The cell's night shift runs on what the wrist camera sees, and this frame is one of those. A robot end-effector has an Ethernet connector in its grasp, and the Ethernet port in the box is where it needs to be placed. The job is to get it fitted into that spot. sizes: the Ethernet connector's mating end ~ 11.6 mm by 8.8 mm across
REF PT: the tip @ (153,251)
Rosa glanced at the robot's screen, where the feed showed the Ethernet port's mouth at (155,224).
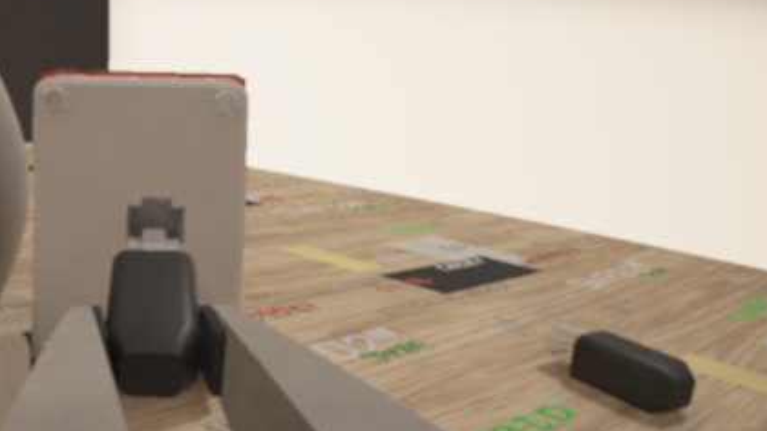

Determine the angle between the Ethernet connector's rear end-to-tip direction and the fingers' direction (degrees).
10.9°
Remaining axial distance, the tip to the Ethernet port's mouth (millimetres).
Hard to tell from nearly end-on: probably 1 to 23 mm. A side view would settle it.
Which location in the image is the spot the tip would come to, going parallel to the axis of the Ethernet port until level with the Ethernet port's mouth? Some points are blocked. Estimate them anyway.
(154,237)
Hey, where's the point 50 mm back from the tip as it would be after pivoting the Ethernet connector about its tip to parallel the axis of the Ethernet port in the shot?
(147,312)
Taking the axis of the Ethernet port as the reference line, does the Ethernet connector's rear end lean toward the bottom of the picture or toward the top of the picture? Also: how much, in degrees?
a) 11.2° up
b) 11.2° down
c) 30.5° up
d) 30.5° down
b
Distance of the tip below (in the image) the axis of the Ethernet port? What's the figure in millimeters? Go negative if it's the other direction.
3.1
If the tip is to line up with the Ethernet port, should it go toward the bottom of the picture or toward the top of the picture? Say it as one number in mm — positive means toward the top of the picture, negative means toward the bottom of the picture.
3.1
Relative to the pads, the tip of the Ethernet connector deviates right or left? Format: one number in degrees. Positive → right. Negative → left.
7.9
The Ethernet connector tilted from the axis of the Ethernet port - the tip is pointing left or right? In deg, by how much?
Left, 1.1°
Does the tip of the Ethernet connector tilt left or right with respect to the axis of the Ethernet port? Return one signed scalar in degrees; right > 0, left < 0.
-1.1
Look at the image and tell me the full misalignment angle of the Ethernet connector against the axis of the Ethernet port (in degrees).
11.2°
